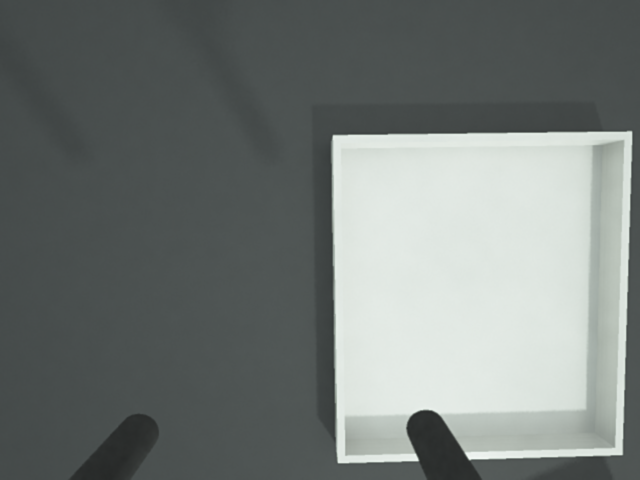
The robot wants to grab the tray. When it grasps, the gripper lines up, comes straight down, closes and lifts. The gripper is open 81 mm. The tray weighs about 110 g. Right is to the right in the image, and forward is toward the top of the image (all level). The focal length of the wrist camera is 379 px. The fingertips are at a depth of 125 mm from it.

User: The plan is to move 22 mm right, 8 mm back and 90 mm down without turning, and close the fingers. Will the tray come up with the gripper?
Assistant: Yes
